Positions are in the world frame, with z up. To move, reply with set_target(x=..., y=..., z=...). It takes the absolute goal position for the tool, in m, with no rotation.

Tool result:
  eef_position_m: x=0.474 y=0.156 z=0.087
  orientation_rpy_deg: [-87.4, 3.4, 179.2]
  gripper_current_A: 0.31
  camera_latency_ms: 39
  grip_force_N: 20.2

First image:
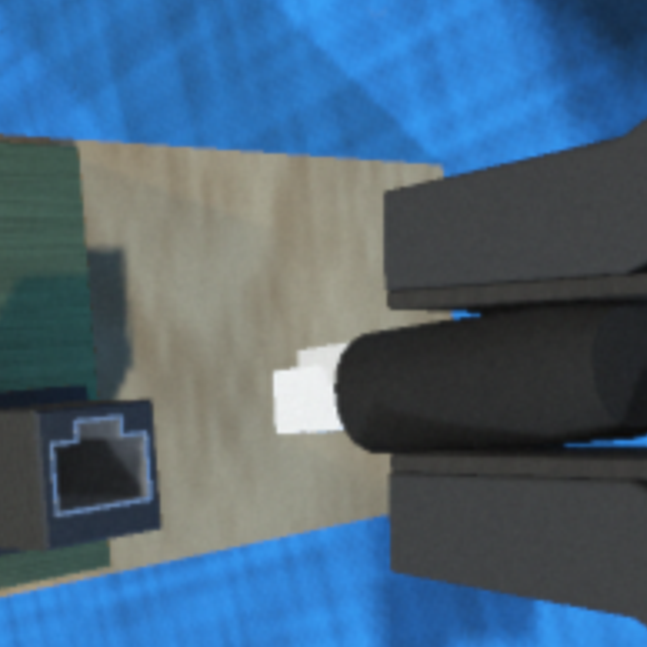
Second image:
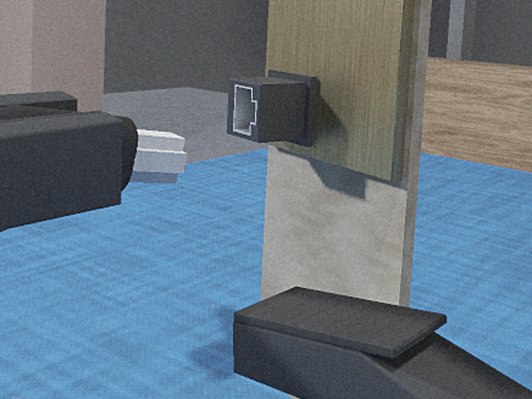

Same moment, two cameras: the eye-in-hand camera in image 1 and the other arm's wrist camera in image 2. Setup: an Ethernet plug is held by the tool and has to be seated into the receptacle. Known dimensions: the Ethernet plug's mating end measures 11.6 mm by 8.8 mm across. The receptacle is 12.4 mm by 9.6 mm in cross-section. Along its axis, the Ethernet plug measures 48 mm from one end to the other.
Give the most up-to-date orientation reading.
[-87.4, 3.4, 179.2]
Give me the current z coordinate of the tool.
0.087
